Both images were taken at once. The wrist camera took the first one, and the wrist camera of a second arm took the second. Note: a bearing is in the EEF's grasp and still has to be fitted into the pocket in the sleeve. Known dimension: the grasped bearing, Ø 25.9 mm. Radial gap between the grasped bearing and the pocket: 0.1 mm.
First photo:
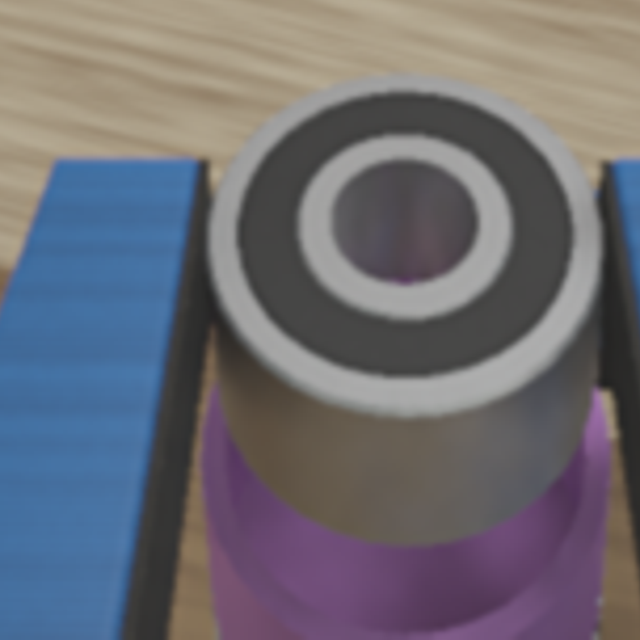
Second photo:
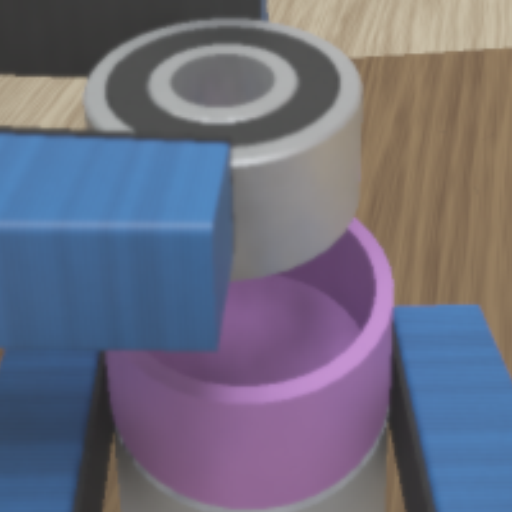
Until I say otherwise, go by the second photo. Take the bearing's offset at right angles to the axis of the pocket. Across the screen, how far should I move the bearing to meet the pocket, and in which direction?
1.7 mm to the right
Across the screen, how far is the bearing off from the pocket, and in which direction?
1.7 mm to the left
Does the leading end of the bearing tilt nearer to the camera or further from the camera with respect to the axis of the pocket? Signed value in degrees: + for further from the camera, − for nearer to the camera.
0
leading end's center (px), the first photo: (405, 343)
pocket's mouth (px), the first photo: (404, 431)
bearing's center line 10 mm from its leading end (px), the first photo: (404, 234)
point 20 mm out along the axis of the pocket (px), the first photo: (403, 225)
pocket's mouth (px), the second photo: (246, 275)
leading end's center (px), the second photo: (226, 182)
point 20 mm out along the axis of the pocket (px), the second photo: (241, 103)
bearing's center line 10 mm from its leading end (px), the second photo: (223, 92)
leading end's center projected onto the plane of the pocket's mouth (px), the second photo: (229, 275)
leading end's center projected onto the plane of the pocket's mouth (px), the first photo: (406, 455)
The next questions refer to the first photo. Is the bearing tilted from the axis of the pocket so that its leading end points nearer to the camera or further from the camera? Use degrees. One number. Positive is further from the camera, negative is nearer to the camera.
0
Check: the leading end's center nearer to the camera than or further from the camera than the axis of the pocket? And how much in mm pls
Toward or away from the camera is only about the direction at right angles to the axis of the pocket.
nearer, 1.7 mm
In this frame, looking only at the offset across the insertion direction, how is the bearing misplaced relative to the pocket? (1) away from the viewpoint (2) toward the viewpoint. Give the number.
2
